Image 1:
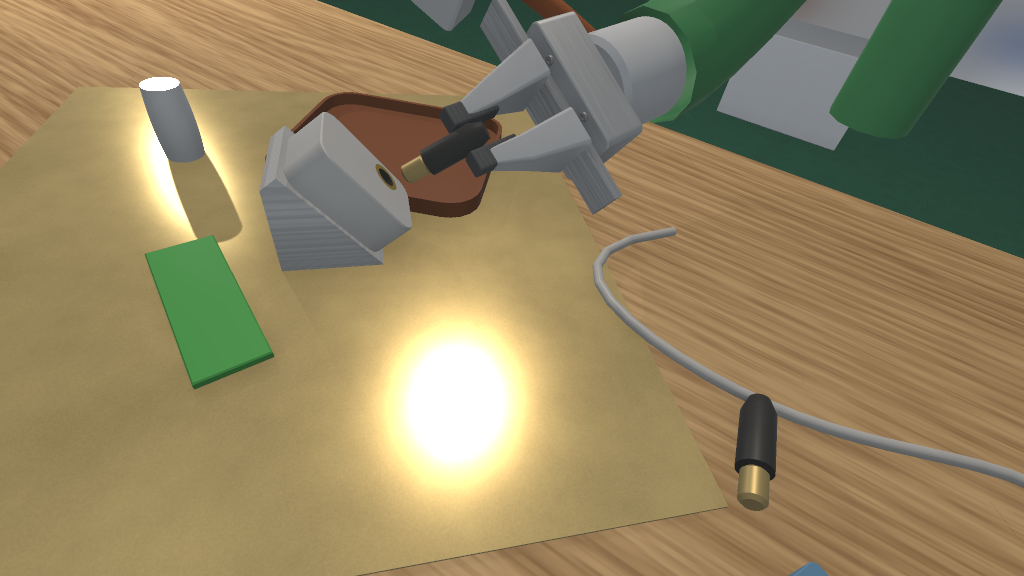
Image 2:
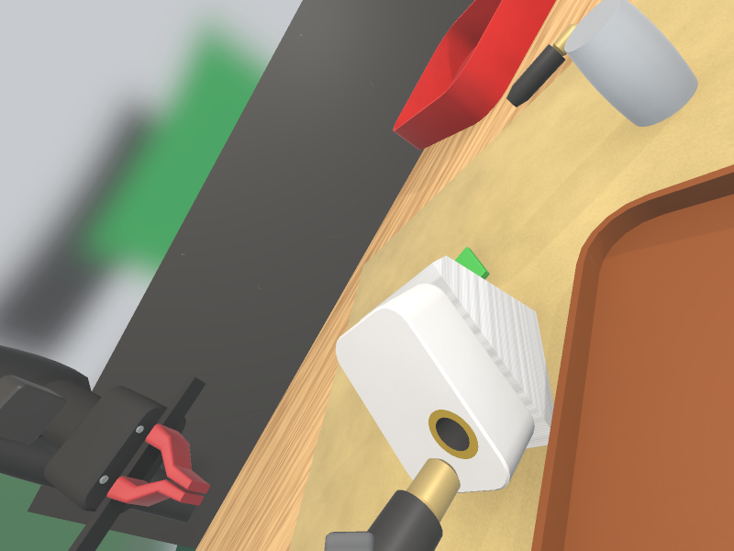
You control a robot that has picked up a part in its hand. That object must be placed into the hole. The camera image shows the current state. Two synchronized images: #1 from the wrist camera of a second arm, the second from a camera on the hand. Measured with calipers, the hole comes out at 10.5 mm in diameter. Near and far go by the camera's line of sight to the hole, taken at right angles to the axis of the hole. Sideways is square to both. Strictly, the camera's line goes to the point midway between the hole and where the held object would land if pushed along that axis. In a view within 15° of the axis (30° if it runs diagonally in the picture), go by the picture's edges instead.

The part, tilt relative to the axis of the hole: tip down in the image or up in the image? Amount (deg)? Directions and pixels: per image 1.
Up, 5°
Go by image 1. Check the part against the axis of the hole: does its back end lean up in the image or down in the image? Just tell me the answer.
Down
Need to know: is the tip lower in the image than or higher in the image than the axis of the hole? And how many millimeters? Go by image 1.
Lower, 4.8 mm
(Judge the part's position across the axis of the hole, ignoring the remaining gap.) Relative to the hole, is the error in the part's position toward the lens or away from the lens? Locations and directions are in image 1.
Away from the lens
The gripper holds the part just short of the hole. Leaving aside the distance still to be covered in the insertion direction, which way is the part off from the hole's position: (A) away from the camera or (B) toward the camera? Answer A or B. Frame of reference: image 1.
A
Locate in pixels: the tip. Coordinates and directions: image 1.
[404, 175]
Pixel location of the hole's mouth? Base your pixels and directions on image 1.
[386, 177]
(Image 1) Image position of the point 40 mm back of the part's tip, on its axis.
[472, 137]
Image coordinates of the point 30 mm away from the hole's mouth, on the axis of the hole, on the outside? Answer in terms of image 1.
[432, 143]
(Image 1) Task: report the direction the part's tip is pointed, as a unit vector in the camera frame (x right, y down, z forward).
[-0.88, 0.42, 0.23]
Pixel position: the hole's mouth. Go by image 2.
[452, 434]
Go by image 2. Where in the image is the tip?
[445, 469]
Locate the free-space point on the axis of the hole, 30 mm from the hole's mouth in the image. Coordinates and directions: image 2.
[388, 517]
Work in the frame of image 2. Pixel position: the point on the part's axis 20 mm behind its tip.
[403, 536]
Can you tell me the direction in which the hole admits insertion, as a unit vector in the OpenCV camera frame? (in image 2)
[0.65, -0.30, 0.70]
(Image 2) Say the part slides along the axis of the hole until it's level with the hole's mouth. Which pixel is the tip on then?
[459, 450]
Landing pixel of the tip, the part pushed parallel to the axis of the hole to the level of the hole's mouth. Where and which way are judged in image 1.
[392, 184]
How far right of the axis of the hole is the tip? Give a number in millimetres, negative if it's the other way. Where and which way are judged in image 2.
3.9
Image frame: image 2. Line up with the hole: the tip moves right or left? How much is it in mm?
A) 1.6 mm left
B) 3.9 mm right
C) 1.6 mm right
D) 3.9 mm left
D
